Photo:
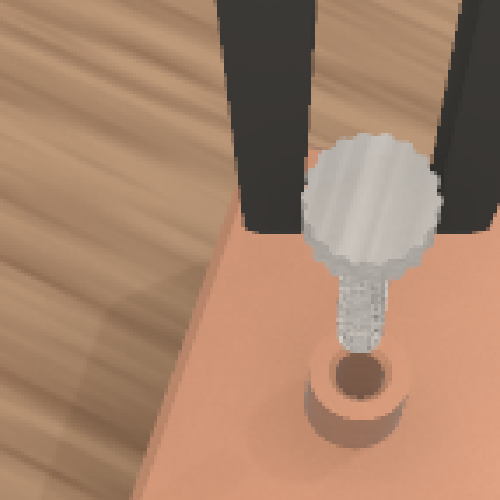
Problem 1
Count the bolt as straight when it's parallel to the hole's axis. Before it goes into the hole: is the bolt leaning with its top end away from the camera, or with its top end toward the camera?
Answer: toward
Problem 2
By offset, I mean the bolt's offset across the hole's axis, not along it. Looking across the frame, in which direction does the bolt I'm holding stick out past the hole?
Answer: To the left.
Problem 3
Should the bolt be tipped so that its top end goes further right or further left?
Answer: right
